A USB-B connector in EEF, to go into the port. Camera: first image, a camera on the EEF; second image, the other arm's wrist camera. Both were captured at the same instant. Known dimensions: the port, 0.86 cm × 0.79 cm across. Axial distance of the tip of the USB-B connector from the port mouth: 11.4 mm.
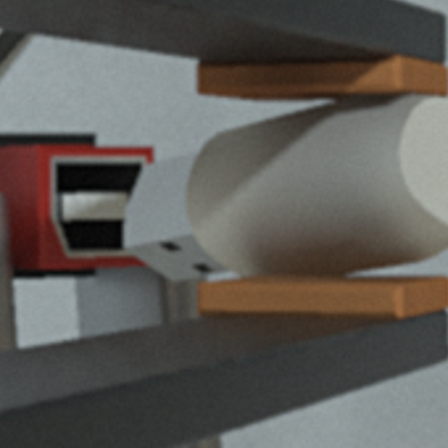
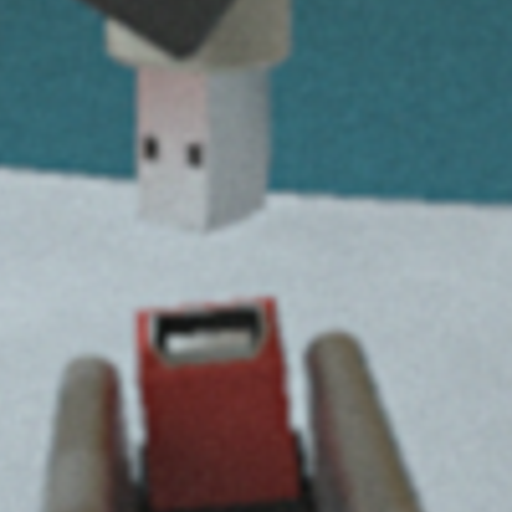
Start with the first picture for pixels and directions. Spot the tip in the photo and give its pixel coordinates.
(162, 227)
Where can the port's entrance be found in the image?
(99, 206)
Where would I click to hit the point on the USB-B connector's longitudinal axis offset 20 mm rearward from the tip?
(312, 194)
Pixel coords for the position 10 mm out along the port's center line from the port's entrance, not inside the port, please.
(154, 207)
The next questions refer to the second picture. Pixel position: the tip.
(196, 214)
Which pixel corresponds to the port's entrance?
(208, 333)
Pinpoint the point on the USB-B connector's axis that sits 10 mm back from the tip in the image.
(197, 84)
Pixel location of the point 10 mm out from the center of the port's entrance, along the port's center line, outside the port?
(196, 221)
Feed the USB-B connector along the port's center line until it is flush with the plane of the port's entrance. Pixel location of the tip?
(209, 344)
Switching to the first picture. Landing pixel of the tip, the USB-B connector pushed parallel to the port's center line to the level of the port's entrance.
(100, 225)
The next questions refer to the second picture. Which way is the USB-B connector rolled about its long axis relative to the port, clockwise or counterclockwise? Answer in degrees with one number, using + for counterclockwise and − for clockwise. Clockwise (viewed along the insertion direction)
-31
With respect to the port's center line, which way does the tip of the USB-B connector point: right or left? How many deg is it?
6° left
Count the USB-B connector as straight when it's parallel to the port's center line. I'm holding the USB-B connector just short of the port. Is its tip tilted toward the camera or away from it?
Toward the camera.
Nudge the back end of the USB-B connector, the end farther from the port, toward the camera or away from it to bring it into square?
Toward the camera
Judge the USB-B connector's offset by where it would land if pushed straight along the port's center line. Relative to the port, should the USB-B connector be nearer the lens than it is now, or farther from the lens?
Farther
